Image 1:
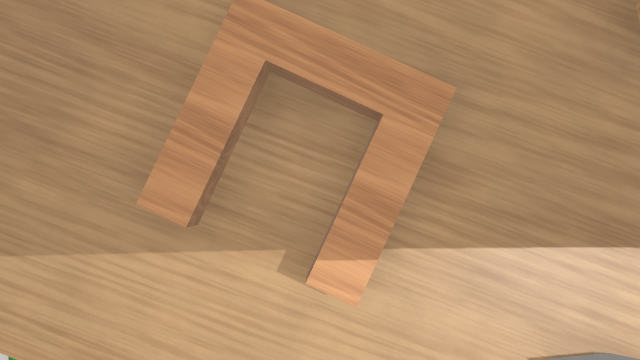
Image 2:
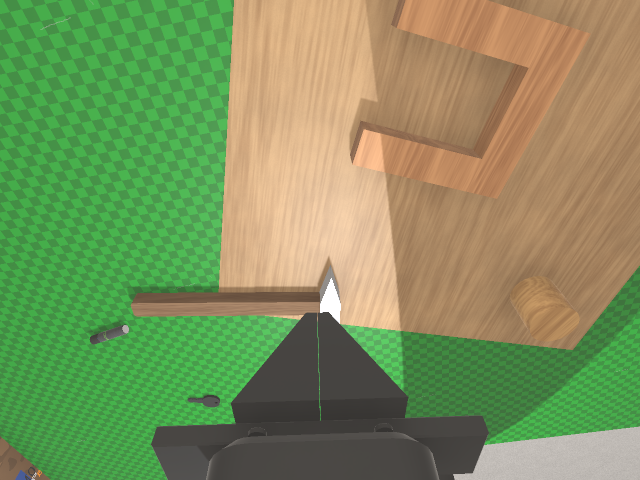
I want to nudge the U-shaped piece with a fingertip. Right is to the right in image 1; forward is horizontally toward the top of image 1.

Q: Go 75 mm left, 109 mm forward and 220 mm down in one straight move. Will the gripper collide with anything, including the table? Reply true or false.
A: true
